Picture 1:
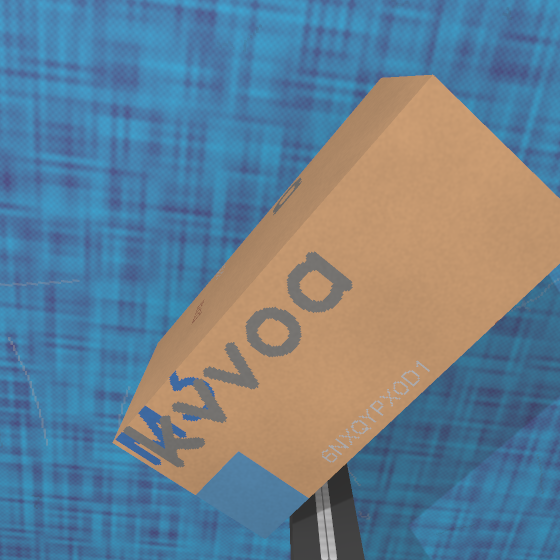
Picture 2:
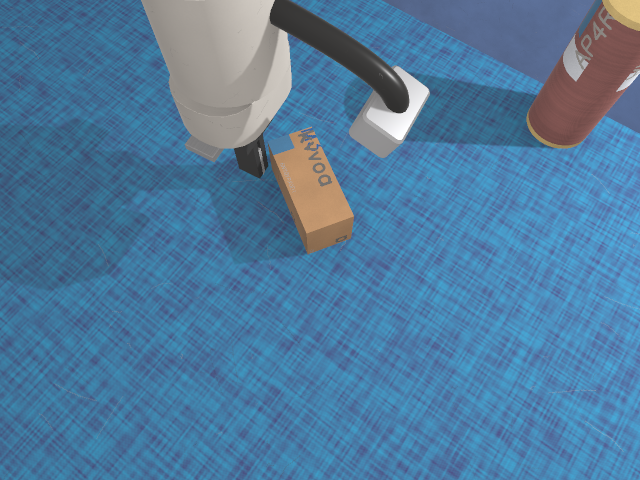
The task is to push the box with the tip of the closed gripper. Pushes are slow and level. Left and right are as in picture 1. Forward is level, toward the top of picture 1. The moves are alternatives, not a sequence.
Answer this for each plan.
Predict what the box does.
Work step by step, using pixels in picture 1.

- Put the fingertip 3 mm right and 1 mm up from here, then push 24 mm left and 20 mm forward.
Center of mass: (325, 300)
Path: (325, 478) to (230, 412)
Looking along the push, its line passes 38 mm left of the center of mass.
Pushing on the left turns it clockwise.
Answer: It slides, and turns clockwise by about 25° (seen from above).

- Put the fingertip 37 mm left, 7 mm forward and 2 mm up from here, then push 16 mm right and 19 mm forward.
Center of mass: (325, 300)
Path: (166, 461) to (227, 395)
The line of the push goes through the center of mass.
That leaves almost no lever to turn it.
Answer: It slides along with almost no turn.

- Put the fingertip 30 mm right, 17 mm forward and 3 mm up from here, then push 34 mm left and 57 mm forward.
Center of mass: (325, 300)
Path: (442, 424) to (306, 189)
Looking along the push, its line passes 8 mm right of the center of mass.
Pushing on the right turns it counterclockwise.
Answer: It slides, and turns counterclockwise by about 40° (seen from above).
